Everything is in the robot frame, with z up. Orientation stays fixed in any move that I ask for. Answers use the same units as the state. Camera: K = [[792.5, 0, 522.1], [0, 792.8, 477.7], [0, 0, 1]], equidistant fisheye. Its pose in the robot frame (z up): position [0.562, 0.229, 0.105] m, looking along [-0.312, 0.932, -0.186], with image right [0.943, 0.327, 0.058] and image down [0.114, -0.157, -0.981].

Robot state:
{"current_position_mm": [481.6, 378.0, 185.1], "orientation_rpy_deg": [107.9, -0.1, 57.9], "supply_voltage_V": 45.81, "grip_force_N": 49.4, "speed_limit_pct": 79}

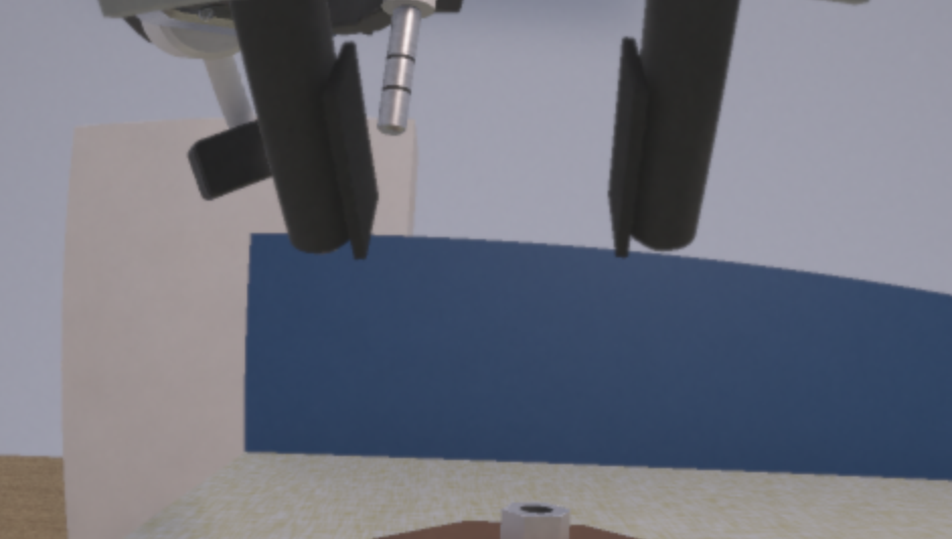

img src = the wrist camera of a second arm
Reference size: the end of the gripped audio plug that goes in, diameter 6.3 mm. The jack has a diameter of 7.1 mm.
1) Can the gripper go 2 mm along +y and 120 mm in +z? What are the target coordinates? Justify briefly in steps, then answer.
Now at [481.6, 378.0, 185.1]
Move by [0.0, 2.0, 120.0]
x: 481.6 + 0.0 = 481.6
y: 378.0 + 2.0 = 380.0
z: 185.1 + 120.0 = 305.1
Final answer: [481.6, 380.0, 305.1]
